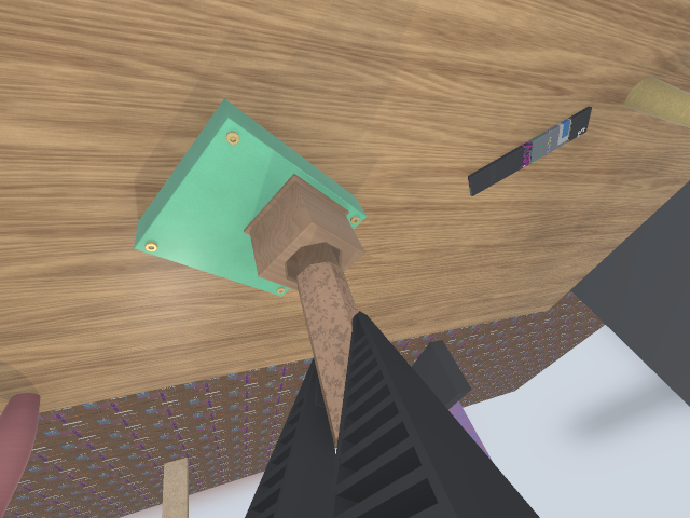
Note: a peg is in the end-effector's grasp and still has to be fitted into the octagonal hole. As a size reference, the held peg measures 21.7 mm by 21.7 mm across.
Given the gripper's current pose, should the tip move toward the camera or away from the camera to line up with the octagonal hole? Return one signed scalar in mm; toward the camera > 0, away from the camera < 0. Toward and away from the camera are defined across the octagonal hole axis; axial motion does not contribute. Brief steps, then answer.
Tip at (319, 278), octagonal hole at (314, 265)
Gap along the axis ≈ 2.4 mm
Pushed straight in, it lands at (318, 274)
Its miss has a component of 10.5 px away from the camera
Scale that way ≈ 1.34 px/mm
Offset = 10.5 / 1.34 = 7.8 mm
So: +7.8
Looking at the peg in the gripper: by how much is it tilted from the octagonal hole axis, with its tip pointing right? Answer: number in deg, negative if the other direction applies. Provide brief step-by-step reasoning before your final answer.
Tip at (319, 278)
30 mm back along its center line: (336, 332)
If it were straight, that would be at (339, 332)
The difference has a component of 3.0 px left
At about 2.42 px/mm, that's 3.0 / 2.42 = 1.2 mm
Its tail end leans asin(1.2 / 30) = 2° that way, so its tip points right
So: +2
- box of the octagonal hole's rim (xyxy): [286, 244, 340, 283]
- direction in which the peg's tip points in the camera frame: [-0.27, -0.70, 0.66]
